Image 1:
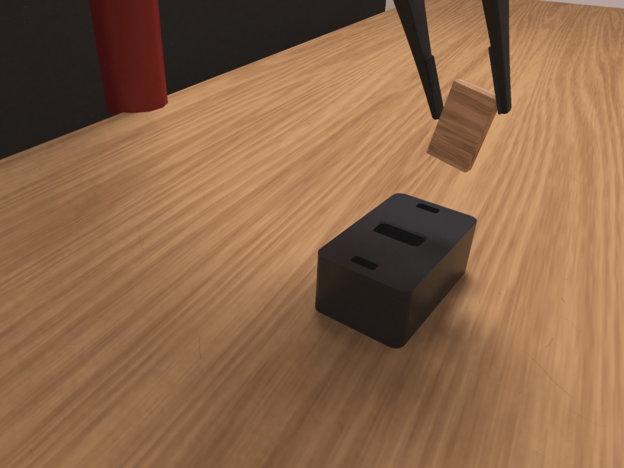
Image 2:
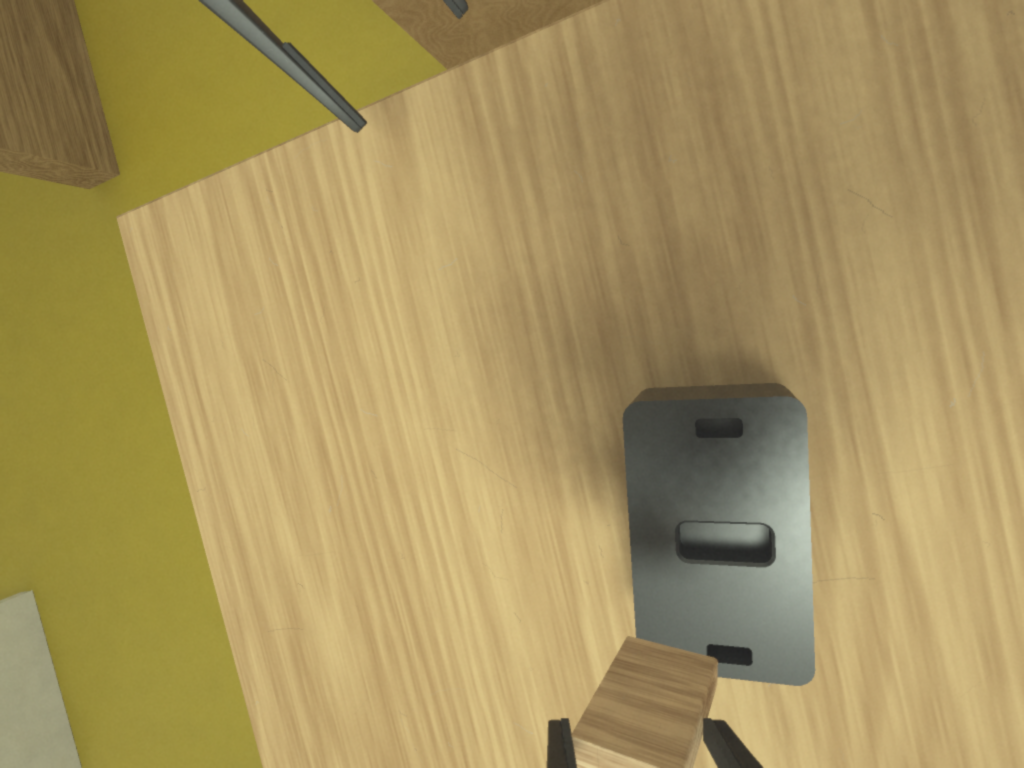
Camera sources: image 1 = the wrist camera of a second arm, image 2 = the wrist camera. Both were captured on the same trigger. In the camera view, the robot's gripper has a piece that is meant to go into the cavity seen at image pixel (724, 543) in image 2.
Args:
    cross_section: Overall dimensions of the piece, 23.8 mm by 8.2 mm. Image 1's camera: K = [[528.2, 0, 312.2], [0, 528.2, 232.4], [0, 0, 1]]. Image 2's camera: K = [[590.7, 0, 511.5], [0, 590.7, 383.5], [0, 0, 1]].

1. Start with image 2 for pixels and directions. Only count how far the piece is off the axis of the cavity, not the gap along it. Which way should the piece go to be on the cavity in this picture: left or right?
right
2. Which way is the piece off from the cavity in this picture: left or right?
left
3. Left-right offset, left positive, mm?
13 mm
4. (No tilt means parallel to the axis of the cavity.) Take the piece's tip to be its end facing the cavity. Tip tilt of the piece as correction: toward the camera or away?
As correction, the tip should be tilted 5° away from the camera.
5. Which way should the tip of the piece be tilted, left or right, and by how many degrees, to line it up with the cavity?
Left, 10 degrees
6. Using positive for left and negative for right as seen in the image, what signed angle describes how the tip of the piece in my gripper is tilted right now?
-10°
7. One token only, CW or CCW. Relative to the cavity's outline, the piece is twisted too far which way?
CW
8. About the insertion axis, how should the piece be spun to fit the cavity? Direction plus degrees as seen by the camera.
CCW 4°
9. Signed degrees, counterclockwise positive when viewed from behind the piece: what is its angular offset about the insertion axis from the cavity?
-4
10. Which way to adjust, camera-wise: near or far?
Near.
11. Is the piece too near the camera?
No
